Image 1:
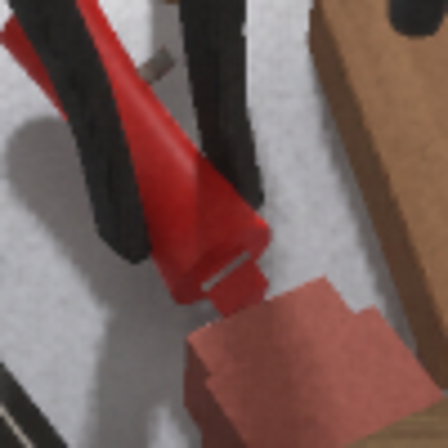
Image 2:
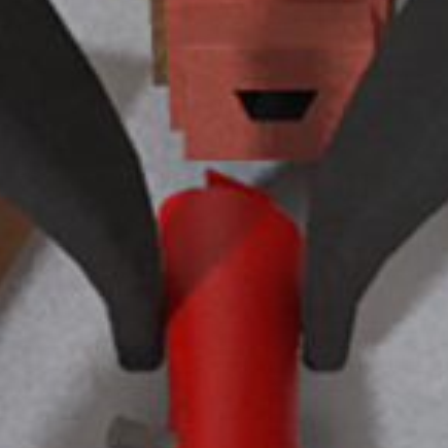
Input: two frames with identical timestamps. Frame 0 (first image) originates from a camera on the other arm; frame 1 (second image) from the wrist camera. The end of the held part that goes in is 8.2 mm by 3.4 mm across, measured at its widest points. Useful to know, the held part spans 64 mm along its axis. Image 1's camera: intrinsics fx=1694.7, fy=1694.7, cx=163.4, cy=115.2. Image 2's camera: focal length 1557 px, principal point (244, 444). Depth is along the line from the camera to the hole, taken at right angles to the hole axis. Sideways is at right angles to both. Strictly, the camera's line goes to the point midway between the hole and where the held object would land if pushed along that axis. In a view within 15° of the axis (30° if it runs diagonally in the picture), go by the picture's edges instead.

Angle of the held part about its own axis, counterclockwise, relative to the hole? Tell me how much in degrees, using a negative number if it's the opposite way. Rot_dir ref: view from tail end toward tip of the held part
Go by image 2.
-28

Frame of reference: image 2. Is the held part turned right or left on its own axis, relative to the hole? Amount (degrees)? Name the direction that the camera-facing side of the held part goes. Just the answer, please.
28 degrees right

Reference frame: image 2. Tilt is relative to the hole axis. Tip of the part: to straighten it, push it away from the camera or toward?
Toward

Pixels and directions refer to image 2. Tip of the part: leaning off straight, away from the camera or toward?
Away

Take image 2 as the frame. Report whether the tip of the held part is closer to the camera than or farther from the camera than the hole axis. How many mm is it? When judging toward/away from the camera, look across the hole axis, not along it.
5.1 mm farther

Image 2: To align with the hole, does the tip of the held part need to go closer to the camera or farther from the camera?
closer

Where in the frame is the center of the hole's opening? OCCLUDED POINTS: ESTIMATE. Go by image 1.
(252, 339)

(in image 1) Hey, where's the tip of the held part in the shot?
(249, 303)

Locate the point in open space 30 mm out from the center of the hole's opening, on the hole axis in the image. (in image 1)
(145, 187)

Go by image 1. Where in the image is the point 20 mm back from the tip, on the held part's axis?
(179, 204)

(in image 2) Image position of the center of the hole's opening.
(275, 106)

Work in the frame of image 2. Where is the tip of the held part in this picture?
(232, 191)

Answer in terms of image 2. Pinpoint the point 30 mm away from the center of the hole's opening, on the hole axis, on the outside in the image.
(280, 290)

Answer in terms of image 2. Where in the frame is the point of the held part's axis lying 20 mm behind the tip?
(232, 313)

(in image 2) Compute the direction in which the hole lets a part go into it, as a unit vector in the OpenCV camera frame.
[0.00, -0.75, 0.66]

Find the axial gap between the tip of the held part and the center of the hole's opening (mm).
8.4

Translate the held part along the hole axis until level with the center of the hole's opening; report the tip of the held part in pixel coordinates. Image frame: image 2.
(232, 144)

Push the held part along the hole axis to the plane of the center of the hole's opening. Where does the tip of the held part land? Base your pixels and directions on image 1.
(281, 347)

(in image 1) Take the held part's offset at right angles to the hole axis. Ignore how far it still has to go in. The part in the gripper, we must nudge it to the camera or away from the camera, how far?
To the camera, 6.6 mm.

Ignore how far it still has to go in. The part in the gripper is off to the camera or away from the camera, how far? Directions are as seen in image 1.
Away from the camera, 6.6 mm.

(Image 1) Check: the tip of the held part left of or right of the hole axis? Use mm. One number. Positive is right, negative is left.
+2.5

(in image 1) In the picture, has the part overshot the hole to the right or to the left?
It has overshot to the right.
